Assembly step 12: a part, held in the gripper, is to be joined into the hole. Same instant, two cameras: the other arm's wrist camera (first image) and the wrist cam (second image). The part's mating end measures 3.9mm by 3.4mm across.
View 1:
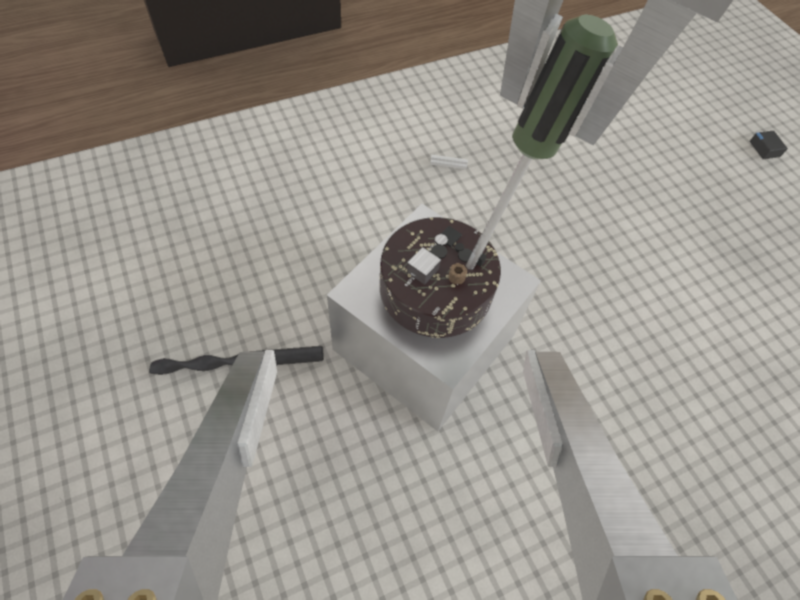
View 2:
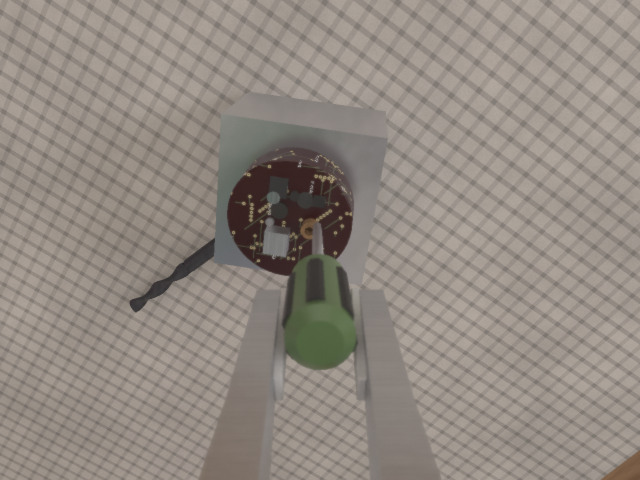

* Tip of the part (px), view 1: (469, 266)
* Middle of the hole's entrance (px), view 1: (458, 270)
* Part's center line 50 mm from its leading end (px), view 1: (511, 186)
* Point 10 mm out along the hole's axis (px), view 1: (461, 257)
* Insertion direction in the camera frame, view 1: [-0.06, 0.51, 0.86]
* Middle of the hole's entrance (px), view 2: (309, 231)
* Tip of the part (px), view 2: (317, 226)
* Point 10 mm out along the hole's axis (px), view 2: (306, 240)
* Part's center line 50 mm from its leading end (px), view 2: (318, 260)
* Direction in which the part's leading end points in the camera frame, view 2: [-0.01, -0.26, 0.97]
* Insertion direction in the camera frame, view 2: [0.09, -0.41, 0.91]
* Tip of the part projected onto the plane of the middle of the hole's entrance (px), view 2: (317, 224)
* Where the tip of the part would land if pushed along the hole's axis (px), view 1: (469, 268)
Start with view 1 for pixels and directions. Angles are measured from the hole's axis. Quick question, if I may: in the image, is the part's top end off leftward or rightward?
It is off 8° rightward.
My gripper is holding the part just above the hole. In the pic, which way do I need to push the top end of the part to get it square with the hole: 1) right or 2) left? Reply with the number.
2
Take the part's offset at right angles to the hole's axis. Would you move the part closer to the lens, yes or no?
Yes
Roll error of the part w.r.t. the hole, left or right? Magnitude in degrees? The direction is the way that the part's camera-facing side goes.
Unclear from this view: somewhere between 4° left and 24° right. I'd look again from closer, or from another side.
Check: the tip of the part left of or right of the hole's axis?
Right
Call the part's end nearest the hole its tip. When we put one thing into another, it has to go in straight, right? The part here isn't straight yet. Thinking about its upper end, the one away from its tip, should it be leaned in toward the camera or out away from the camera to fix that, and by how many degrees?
In toward the camera, 7 degrees.
